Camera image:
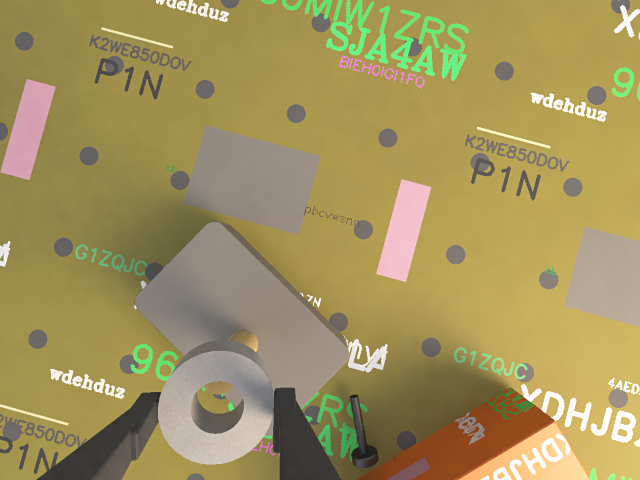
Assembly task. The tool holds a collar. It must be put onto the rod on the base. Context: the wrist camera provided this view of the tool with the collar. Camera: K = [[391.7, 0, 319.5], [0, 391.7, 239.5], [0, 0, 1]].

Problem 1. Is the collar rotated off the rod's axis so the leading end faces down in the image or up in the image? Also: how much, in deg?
0.1° up
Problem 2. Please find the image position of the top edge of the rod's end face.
x=218, y=356
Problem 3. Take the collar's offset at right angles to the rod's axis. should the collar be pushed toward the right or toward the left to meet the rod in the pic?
toward the left
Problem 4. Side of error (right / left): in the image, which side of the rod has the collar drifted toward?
Right
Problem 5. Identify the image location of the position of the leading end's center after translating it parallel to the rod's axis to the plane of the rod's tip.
x=228, y=378
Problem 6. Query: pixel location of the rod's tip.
x=218, y=375
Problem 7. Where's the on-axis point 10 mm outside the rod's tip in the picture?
x=210, y=384
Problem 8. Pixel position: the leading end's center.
x=220, y=390
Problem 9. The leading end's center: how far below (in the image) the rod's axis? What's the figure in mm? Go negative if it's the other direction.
1.3
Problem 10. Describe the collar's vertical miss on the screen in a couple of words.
Too far down
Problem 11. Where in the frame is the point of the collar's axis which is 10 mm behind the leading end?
x=218, y=401
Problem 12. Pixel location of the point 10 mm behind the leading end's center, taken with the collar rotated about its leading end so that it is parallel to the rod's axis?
x=212, y=401
